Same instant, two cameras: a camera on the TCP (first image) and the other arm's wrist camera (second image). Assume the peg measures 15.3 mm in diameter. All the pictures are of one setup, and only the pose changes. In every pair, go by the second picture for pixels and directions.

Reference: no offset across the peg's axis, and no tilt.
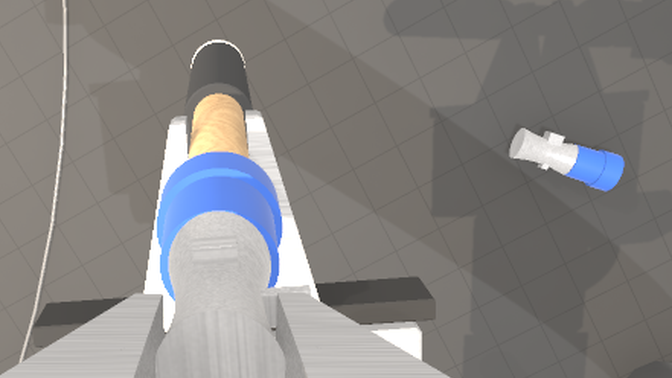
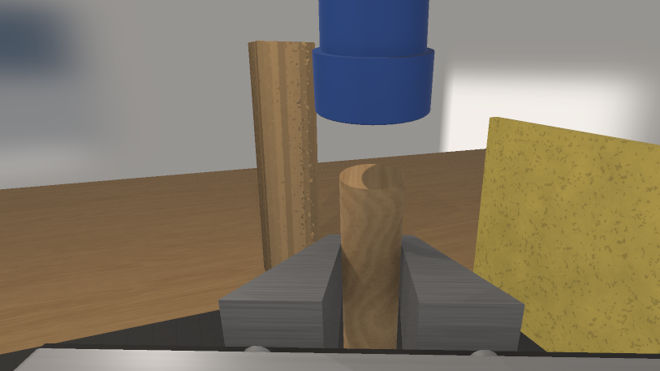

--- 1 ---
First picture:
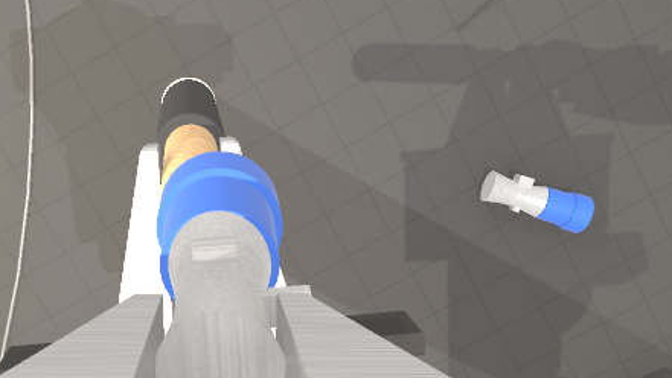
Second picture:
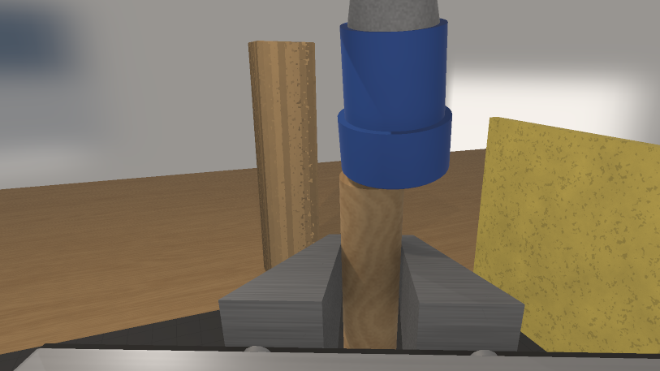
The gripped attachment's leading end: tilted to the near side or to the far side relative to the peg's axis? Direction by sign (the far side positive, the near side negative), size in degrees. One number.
3.9

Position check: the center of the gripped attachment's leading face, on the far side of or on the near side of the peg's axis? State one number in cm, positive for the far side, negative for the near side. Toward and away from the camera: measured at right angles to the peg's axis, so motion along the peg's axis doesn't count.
0.11

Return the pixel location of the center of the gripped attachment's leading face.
(394, 164)

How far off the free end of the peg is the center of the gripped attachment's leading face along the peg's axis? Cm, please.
0.25 cm

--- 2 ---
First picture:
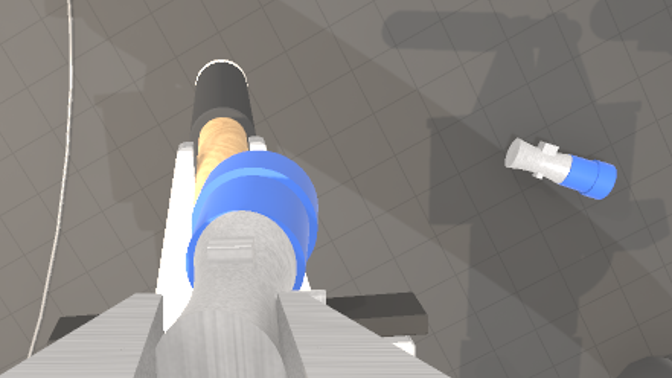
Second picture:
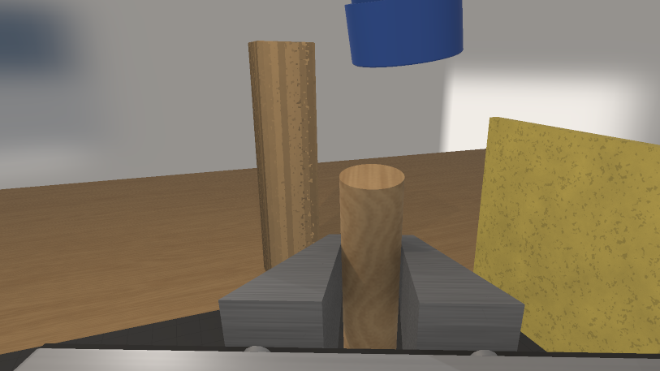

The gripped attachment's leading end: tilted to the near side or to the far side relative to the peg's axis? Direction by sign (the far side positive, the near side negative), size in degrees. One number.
0.0

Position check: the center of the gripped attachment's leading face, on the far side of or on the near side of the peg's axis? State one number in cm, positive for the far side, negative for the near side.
0.94

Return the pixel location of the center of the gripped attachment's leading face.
(406, 56)

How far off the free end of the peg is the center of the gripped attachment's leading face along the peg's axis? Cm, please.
2.53 cm

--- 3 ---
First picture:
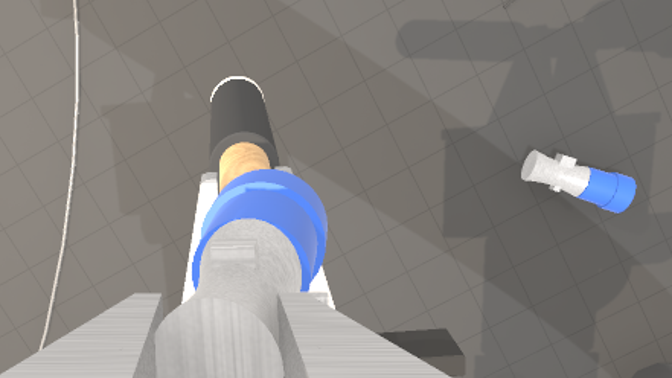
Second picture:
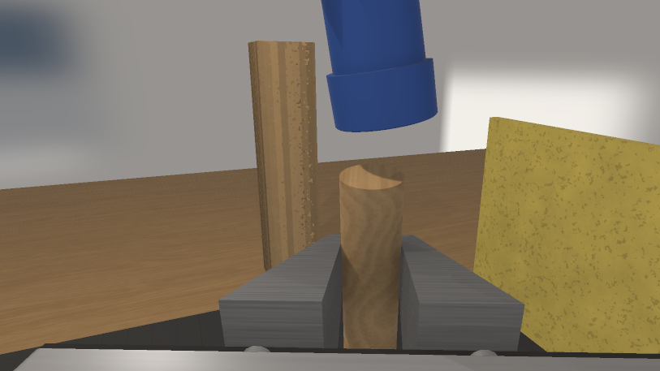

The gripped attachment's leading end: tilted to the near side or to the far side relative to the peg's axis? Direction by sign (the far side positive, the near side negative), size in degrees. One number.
-4.9

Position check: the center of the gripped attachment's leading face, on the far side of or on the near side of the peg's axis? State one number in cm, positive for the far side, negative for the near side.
0.96

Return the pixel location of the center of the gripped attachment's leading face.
(386, 119)

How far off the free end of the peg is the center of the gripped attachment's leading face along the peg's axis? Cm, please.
1.08 cm
